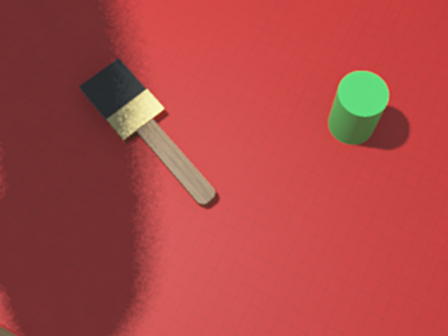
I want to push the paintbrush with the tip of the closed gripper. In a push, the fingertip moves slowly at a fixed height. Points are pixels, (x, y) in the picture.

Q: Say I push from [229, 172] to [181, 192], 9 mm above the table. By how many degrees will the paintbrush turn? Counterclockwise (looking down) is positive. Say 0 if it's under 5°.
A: -15
